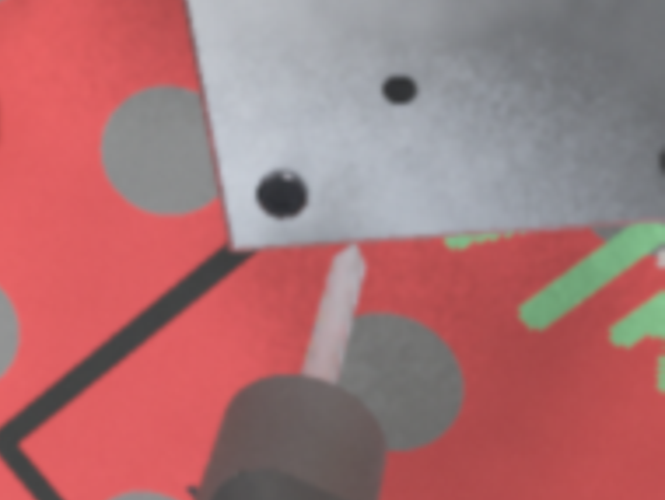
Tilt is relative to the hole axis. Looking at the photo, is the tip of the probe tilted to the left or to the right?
To the right.

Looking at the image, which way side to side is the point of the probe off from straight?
Right

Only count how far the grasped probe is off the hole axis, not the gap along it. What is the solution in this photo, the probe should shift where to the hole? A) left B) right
B

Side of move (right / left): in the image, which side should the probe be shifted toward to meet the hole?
Right

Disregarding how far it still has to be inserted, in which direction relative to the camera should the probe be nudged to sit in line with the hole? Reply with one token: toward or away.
away

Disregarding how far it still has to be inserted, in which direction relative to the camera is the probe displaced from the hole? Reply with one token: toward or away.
toward

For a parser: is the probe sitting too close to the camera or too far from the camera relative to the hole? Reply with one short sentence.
It is too close to the camera.

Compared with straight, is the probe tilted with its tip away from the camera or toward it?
It's tilted with its tip toward the camera.

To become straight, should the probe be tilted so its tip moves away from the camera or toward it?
It should be tilted so its tip moves away from the camera.
